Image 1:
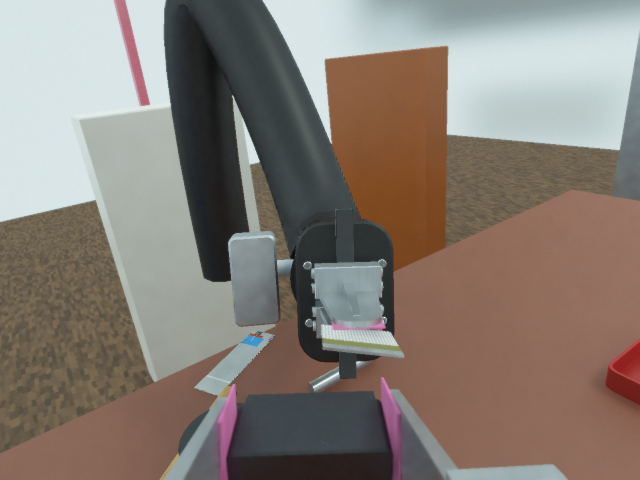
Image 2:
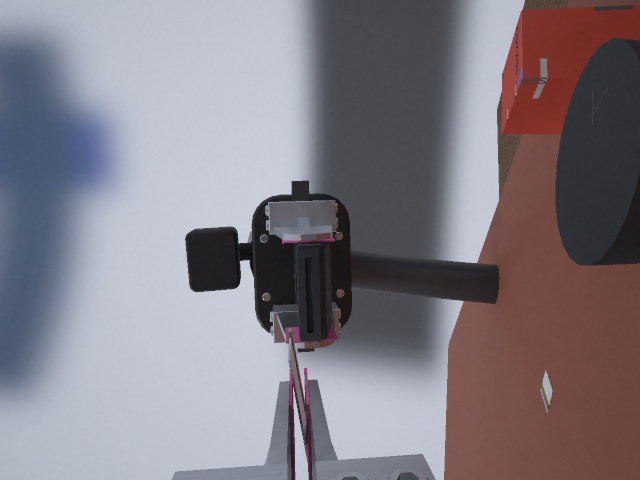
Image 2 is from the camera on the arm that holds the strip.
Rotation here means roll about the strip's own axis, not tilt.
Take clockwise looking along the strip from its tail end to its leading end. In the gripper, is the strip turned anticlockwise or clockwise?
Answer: anticlockwise
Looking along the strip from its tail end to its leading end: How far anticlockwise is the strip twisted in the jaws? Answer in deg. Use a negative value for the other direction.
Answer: 8.2
